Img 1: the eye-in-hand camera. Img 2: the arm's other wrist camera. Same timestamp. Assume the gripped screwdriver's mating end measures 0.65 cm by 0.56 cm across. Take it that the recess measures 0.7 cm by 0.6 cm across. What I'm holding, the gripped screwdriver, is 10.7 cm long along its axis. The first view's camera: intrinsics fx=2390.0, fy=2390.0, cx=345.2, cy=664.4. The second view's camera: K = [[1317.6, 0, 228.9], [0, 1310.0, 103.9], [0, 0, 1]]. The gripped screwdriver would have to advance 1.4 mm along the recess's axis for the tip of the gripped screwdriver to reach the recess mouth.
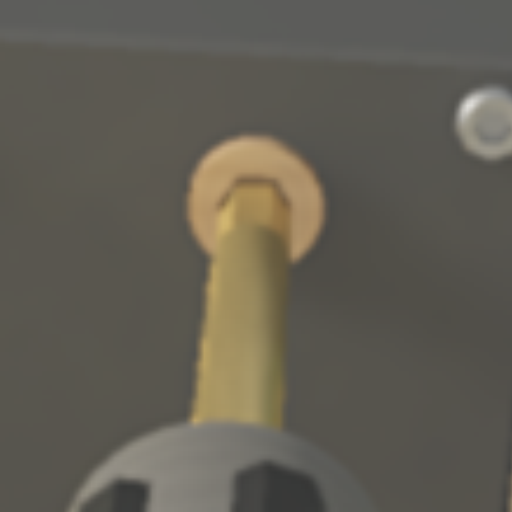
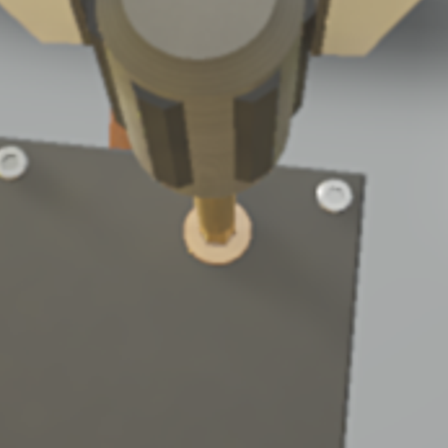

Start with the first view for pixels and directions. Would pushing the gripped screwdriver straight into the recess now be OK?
No. Turn the gripped screwdriver 3.3° clockwise, as seen from its back end. Then push it straight in.
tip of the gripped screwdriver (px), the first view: [255, 215]
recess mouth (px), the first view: [255, 209]
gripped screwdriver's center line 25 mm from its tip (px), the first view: [245, 331]
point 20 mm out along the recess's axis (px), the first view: [248, 298]
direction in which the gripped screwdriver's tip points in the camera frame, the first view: [0.00, -0.53, 0.85]
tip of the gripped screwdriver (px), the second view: [217, 228]
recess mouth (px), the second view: [217, 230]
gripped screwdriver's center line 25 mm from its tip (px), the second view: [214, 193]
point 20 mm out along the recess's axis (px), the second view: [215, 202]
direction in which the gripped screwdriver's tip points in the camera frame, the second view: [0.01, 0.32, 0.95]
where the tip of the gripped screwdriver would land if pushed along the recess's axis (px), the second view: [217, 230]
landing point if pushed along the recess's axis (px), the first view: [256, 209]
